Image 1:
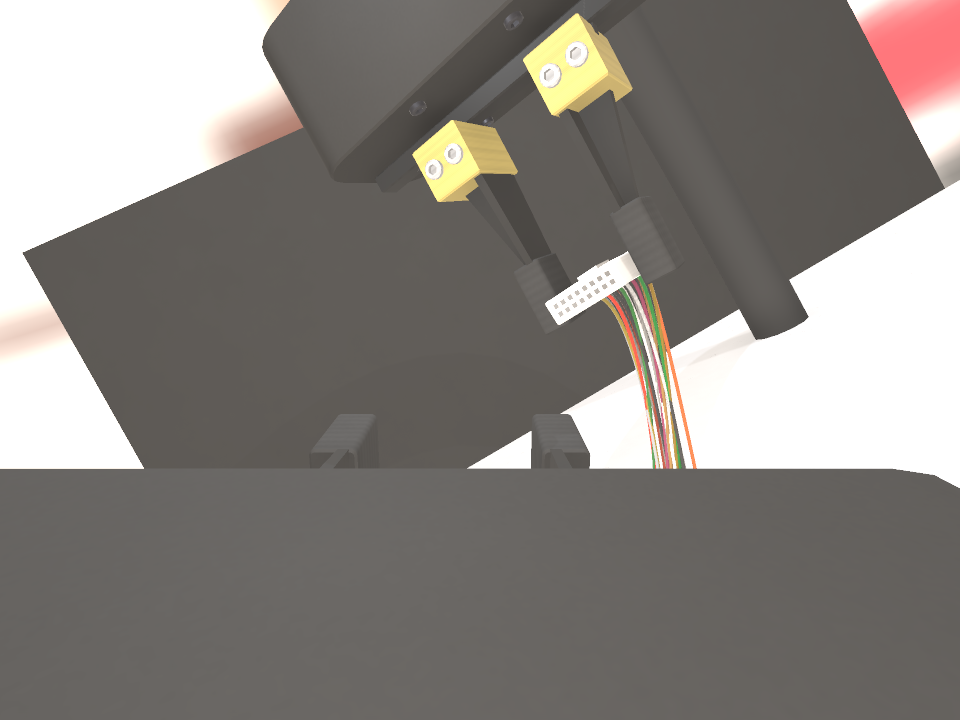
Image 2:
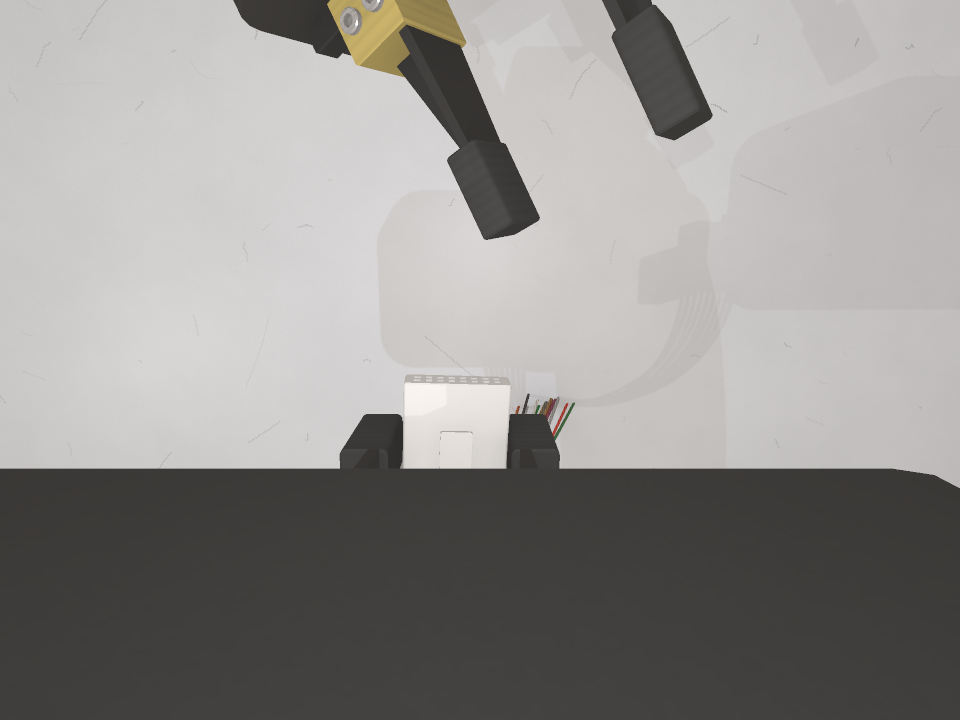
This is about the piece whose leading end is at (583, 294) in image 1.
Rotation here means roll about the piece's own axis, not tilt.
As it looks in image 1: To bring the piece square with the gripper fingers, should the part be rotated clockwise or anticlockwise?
clockwise
